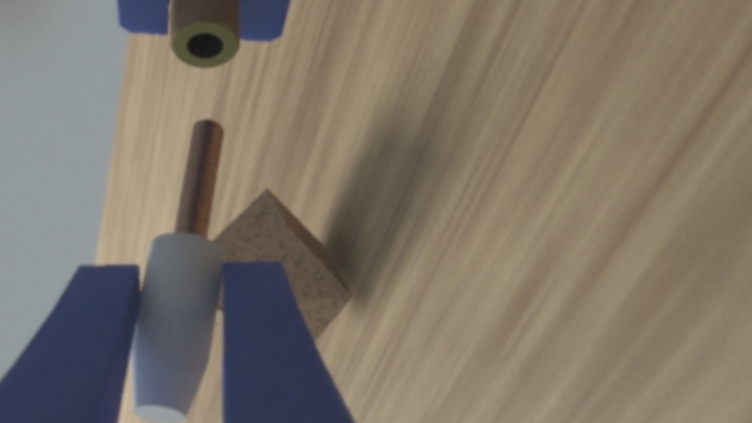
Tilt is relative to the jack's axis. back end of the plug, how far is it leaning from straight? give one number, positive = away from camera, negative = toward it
+2°

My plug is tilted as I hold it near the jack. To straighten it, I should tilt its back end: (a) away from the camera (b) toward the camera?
b

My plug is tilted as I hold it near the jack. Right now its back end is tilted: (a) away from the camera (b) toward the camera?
a

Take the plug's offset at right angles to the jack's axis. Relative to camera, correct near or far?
Near

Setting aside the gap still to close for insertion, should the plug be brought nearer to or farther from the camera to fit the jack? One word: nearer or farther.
nearer

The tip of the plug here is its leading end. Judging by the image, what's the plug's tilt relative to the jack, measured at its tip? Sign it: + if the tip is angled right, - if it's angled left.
9°

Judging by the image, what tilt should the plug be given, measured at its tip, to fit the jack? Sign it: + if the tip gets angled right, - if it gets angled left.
-9°

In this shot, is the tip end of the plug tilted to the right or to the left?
It's tilted to the right.
